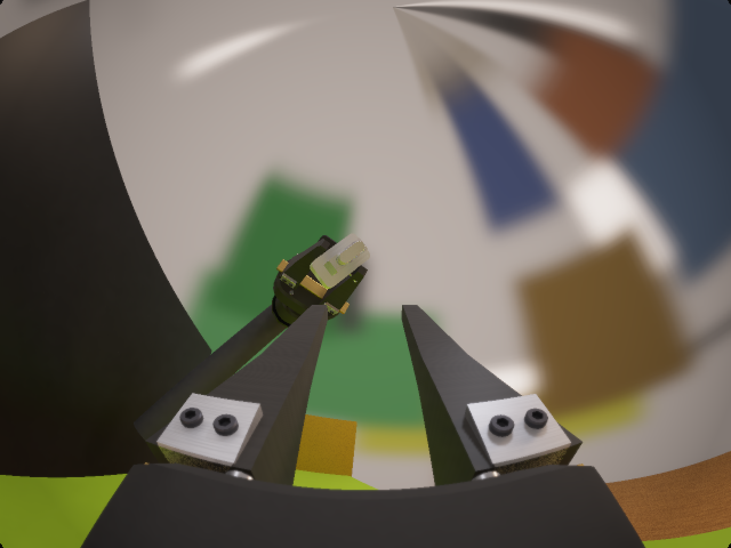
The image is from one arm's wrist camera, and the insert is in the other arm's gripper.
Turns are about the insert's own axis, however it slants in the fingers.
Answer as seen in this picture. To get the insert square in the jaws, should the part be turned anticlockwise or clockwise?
anticlockwise
